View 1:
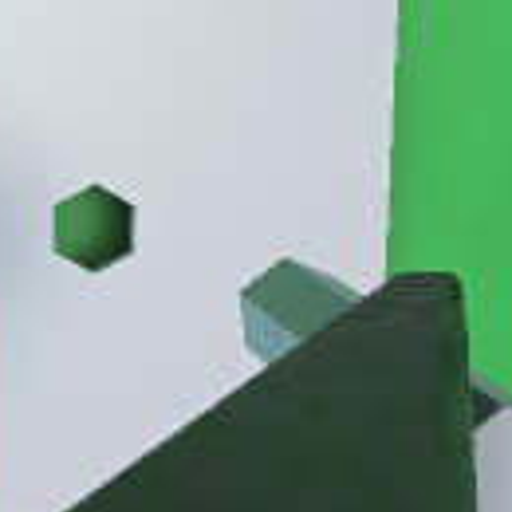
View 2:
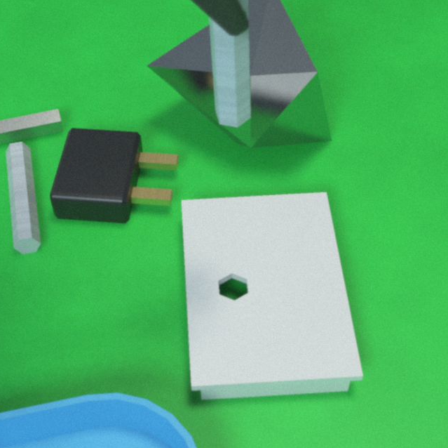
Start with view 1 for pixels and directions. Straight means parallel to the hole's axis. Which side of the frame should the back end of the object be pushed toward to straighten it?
Right
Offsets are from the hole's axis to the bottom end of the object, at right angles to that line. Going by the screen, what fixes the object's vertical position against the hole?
Bring it lower
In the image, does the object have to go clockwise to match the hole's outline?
Yes.
